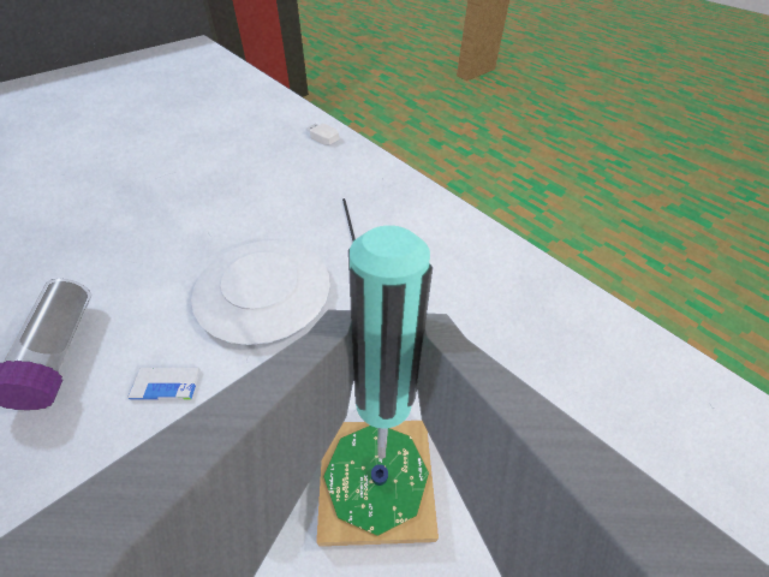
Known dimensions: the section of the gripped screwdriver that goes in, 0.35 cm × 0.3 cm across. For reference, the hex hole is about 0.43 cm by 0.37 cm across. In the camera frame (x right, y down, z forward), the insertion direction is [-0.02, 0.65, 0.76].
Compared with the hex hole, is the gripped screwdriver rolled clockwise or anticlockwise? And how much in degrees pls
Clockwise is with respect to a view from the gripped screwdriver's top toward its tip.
Hard to tell from this view: probably between 26° clockwise and 13° anticlockwise. A closer look or another angle would help.

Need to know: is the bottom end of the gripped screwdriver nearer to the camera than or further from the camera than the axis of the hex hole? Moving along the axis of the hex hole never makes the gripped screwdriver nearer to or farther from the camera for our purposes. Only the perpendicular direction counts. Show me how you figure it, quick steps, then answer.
Tip at [381, 455], hex hole at [379, 473]
Gap along the axis ≈ 41.9 mm
Pushed straight in, it lands at [380, 484]
Its miss has a component of 11.5 px nearer to the camera
Scale that way ≈ 2.25 px/mm
Offset = 11.5 / 2.25 = 5.1 mm
Answer: nearer

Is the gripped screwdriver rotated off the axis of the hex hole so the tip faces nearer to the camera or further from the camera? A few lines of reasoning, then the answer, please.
If it were straight, the gripped screwdriver would be seen about 18° from end-on
It's seen about 26° from end-on
Its top leans 26 - 18 = 8° further from the camera, so its tip points nearer to the camera
Answer: nearer
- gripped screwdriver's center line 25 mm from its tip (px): [383, 421]
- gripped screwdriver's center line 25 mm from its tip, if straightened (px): [382, 430]
